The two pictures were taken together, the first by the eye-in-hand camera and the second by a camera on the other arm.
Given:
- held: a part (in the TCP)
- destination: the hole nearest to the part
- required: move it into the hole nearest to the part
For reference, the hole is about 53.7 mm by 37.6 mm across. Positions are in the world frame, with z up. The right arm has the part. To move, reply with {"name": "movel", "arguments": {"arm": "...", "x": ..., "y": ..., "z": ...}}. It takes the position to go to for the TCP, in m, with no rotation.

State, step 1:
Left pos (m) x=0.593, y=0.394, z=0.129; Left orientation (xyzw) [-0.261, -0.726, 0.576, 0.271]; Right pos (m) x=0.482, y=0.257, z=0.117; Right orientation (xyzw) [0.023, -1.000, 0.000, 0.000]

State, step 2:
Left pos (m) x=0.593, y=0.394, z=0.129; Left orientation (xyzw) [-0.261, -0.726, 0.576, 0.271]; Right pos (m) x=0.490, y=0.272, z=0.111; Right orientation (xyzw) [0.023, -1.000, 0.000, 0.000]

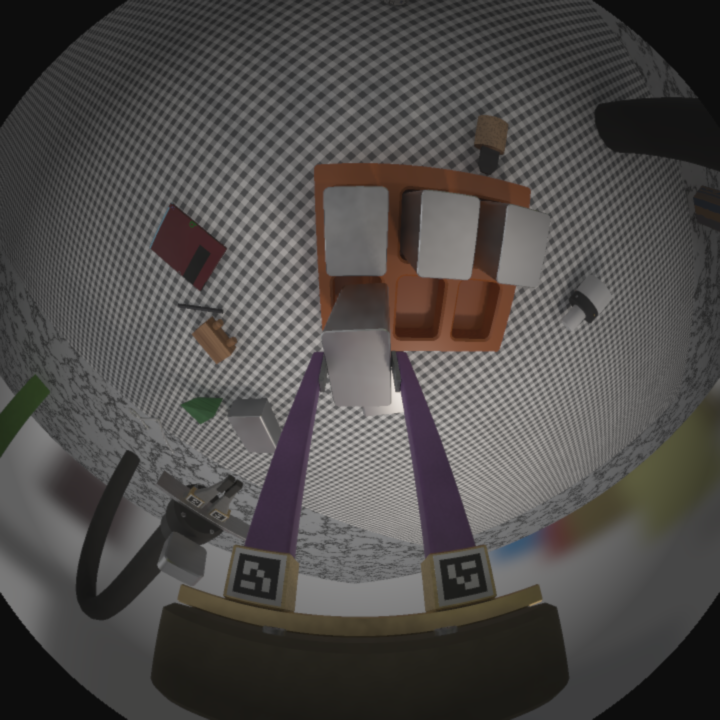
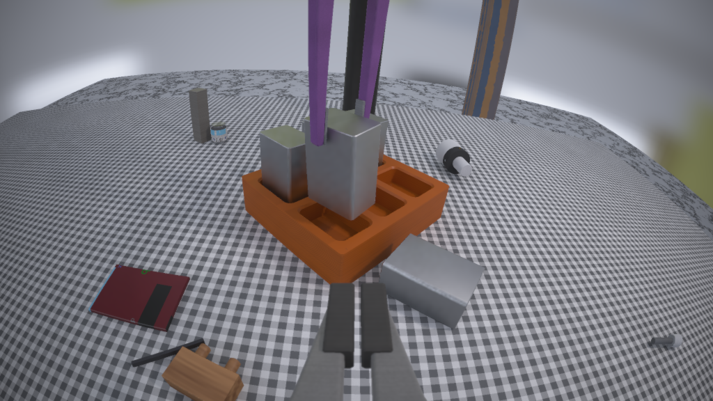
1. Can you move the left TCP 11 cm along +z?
{"name": "movel", "arguments": {"arm": "left", "x": 0.593, "y": 0.394, "z": 0.239}}
